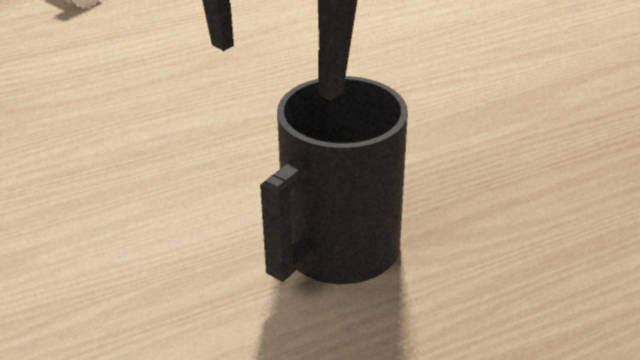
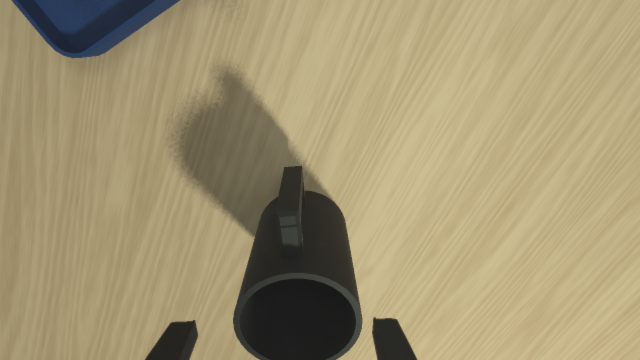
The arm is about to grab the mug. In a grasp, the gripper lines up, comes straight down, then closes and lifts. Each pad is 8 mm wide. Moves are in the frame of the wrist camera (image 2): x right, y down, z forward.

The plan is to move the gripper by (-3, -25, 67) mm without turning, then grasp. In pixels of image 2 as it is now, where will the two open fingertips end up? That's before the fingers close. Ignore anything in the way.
(236, 227) and (347, 226)

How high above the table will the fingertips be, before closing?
72 mm

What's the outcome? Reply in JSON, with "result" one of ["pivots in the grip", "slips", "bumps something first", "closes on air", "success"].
{"result": "success"}
